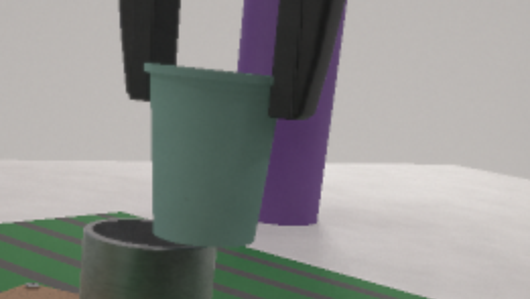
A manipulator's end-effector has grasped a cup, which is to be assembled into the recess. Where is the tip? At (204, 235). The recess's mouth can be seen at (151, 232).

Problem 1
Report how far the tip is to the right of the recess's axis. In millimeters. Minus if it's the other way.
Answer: 14.1
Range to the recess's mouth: 22.0 cm
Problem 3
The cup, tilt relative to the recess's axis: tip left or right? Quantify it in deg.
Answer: 1° right
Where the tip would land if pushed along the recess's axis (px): (203, 243)
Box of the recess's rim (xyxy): [92, 219, 209, 246]
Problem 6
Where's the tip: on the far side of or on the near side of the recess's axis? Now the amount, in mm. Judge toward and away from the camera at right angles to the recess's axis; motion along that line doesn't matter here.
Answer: Can't tell exactly from this view: somewhere between 13.0 mm to the near side and 2.0 mm to the near side. I'd look again from closer, or from another side.
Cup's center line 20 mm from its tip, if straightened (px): (211, 160)
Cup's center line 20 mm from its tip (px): (210, 160)
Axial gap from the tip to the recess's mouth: 2.1 mm
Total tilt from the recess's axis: 1°
